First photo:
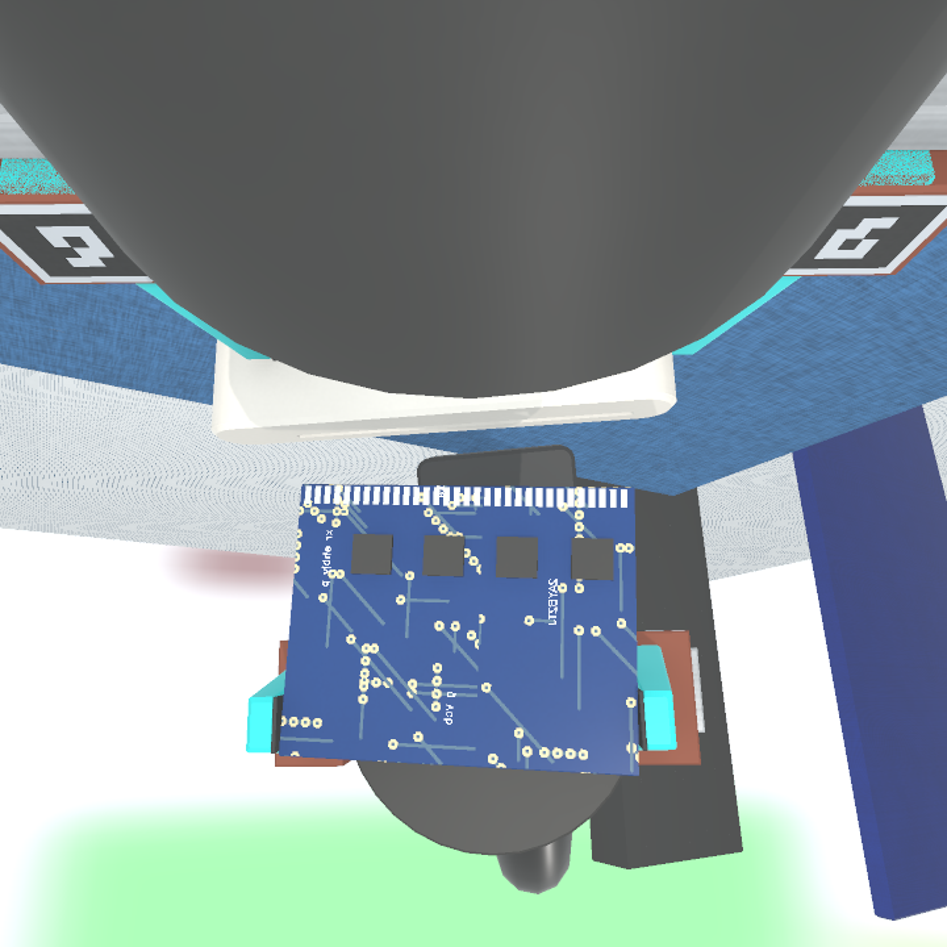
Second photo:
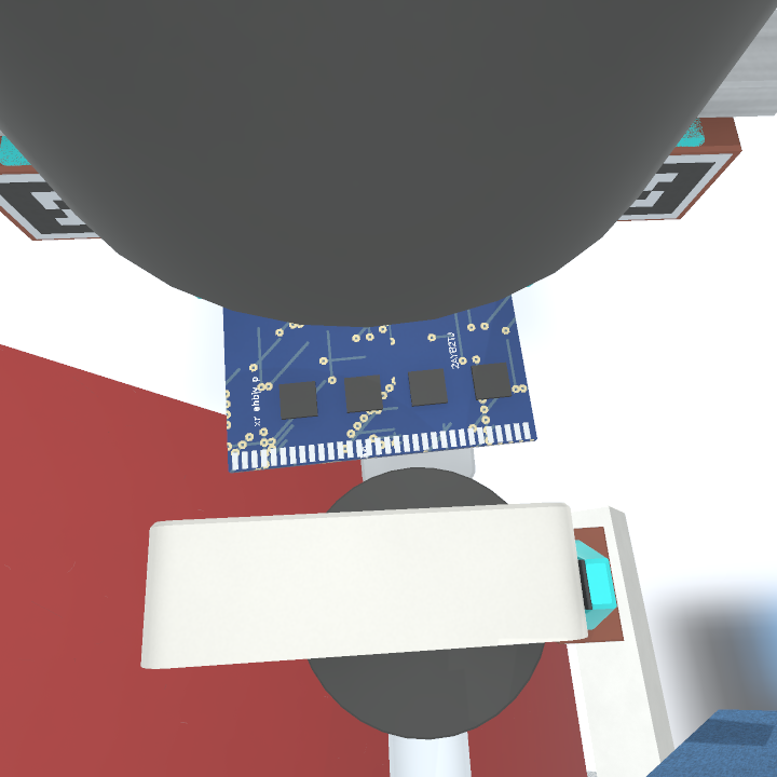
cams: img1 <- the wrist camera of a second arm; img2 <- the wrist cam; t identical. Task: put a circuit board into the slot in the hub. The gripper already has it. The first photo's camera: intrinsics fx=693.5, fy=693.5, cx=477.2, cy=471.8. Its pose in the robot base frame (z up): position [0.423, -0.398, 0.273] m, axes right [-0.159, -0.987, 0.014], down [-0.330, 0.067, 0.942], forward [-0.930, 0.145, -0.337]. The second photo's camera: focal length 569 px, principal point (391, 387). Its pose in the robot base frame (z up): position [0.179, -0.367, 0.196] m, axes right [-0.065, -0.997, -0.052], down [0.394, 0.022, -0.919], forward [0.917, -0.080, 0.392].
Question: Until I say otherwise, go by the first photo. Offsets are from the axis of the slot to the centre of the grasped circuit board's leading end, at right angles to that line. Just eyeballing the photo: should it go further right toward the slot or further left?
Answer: It should go further left.
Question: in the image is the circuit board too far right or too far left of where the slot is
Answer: too far right
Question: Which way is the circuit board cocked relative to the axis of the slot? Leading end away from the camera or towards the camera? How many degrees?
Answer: towards, 1°
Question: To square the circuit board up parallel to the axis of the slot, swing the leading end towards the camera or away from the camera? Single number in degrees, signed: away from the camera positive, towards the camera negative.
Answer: +1
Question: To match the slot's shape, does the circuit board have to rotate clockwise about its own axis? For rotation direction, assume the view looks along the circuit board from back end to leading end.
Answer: no
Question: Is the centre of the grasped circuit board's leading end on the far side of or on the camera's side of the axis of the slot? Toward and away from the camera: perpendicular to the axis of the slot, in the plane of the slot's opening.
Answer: far side
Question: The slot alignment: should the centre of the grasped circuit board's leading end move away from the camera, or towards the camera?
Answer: towards
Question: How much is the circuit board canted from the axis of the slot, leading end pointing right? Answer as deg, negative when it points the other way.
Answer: +3
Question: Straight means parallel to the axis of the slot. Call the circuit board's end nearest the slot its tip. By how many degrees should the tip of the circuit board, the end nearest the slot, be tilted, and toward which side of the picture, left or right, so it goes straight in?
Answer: 3° to the left
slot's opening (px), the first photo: (459, 425)
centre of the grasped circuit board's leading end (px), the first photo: (464, 486)
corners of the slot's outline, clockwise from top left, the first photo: (300, 435), (628, 412), (627, 415), (304, 437)
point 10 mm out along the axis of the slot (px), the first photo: (460, 475)
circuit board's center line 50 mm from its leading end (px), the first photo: (454, 756)
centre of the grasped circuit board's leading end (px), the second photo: (385, 456)
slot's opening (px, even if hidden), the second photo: (387, 511)
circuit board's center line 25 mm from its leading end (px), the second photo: (373, 345)
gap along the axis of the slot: 11 mm
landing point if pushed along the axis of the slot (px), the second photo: (387, 509)
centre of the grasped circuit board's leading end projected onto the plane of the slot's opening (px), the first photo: (462, 432)
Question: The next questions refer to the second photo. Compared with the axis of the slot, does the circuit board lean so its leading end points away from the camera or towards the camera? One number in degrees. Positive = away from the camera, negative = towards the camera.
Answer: +1
